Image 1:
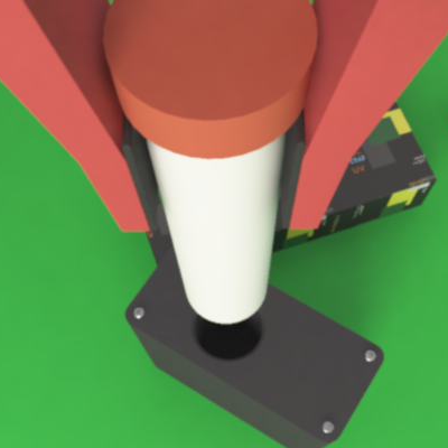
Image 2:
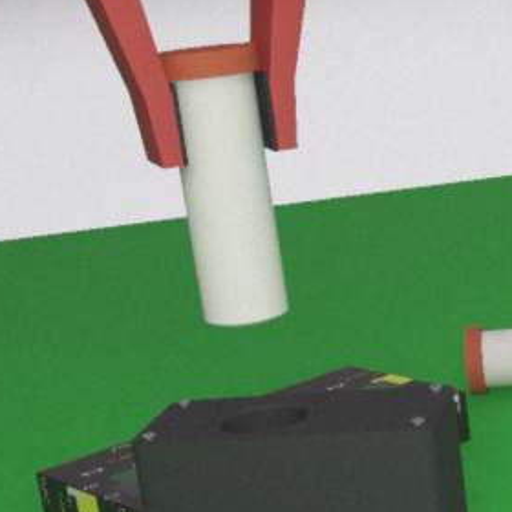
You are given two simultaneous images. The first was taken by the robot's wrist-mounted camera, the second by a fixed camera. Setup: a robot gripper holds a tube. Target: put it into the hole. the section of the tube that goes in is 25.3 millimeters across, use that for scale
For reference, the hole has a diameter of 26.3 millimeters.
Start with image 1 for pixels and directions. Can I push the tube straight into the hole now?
Yes. It's lined up and straight, so guide it straight in.
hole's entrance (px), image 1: (228, 325)
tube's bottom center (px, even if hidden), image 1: (226, 286)
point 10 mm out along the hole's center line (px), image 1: (228, 315)
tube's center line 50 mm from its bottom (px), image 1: (219, 175)
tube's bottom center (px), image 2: (247, 316)
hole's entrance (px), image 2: (263, 417)
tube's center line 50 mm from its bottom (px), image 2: (220, 151)
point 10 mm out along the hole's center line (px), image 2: (258, 387)
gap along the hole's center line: 33 mm
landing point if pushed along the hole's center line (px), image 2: (263, 417)
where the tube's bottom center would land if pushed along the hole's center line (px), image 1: (228, 325)
